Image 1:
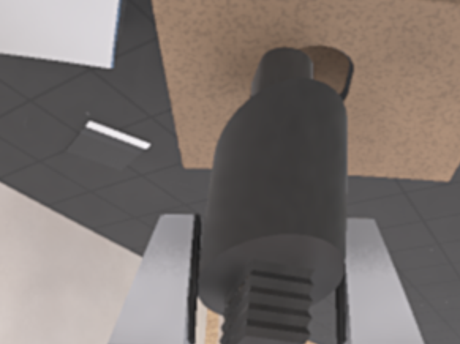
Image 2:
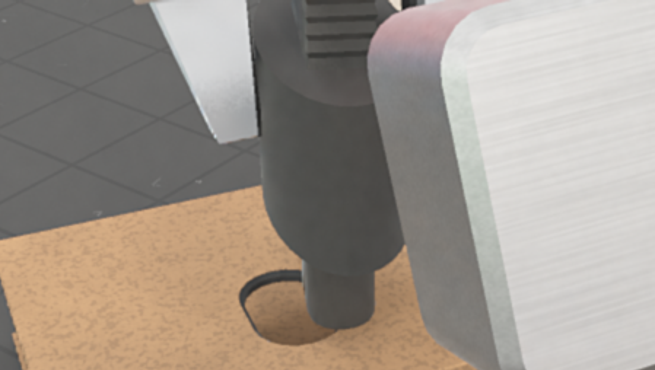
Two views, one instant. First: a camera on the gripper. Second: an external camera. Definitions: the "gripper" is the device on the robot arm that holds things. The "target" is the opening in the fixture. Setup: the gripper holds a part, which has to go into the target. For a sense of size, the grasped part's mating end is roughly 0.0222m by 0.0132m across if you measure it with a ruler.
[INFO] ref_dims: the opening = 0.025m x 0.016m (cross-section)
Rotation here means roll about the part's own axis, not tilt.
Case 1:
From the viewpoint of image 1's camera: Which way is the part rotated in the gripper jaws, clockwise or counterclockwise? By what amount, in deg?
clockwise, 12.5 degrees
